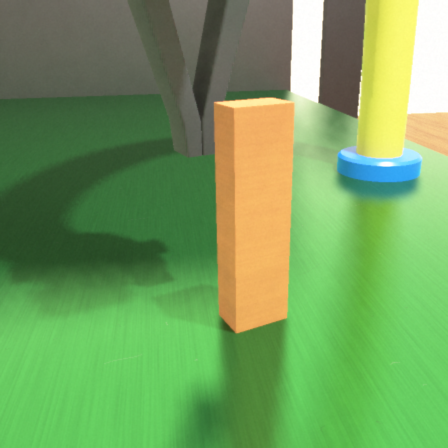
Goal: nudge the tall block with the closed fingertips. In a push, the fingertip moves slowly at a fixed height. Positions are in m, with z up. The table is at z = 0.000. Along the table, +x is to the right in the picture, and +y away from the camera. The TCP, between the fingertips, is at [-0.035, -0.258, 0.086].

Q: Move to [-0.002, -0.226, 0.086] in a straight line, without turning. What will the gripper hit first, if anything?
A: Nothing
